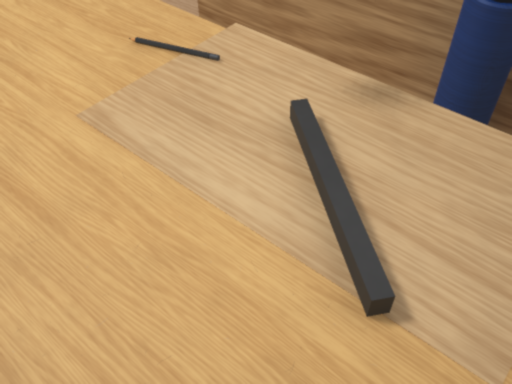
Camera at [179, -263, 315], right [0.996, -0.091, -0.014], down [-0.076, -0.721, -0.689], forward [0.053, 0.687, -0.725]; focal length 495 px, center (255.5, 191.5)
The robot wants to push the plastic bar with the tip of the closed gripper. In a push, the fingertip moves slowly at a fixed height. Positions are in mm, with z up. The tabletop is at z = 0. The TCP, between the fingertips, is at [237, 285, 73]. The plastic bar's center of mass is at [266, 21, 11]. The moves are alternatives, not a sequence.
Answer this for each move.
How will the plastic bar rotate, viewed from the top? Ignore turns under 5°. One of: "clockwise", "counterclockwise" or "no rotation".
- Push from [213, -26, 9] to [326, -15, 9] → counterclockwise
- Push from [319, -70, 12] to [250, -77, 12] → clockwise
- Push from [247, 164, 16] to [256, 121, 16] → no rotation
